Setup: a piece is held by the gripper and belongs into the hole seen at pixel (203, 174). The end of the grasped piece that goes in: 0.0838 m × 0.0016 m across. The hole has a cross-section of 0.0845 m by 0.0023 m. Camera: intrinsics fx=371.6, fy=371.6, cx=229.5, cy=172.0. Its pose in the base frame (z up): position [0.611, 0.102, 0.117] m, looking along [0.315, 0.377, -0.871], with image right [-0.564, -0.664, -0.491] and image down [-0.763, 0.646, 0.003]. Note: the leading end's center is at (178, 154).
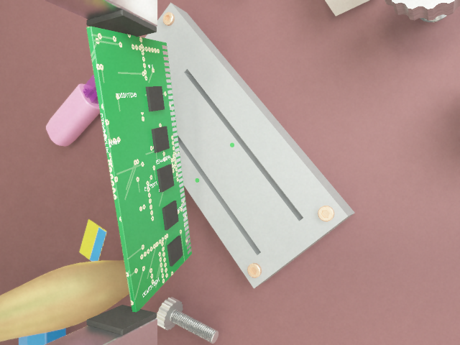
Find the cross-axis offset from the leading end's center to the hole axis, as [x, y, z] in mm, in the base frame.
[-5.0, 6.7, 0.0]

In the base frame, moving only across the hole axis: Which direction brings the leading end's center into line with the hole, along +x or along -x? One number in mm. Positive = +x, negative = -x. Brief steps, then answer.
Move toward the bottom of the picture ≈ 8.2 mm, along [-0.74, 0.67, 0.00]
Move to the far side ≈ 1.6 mm, along [0.67, 0.74, 0.00]
x: 8.2 × -0.74 + 1.6 × 0.67 = -5.0 mm
Final answer: -5.0

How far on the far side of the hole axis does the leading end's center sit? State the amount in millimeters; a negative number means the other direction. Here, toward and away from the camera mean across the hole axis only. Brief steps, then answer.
Leading end at (178, 154), hole at (203, 174)
Gap along the axis ≈ 20.4 mm
Pushed straight in, it lands at (206, 156)
Its miss has a component of 3.1 px to the near side
Scale that way ≈ 1.89 px/mm
Offset = 3.1 / 1.89 = 1.6 mm
Final answer: -1.6

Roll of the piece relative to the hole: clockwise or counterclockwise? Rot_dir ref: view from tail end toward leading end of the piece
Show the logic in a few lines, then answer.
Across its leading end, its midline runs from (165, 48) to (189, 249)
Matched to the hole, that would run from (110, 81) to (247, 229)
So it's rolled about 40° clockwise
Final answer: Clockwise

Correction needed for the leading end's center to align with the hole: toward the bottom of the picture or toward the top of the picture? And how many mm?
8.2 mm down

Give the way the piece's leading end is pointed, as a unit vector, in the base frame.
[0.29, 0.00, -0.96]

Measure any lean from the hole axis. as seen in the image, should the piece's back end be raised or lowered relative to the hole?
it should be raised.

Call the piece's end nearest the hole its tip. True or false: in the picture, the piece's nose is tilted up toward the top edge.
True

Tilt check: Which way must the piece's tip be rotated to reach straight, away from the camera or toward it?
The tip must be rotated 12° toward the camera.

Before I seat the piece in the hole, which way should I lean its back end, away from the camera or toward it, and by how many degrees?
Away from the camera, by 12 degrees.
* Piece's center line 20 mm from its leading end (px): (153, 164)
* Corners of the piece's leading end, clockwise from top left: (163, 48), (167, 48), (191, 249), (188, 249)
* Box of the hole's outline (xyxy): [155, 107, 259, 252]
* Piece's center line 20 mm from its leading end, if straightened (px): (143, 152)
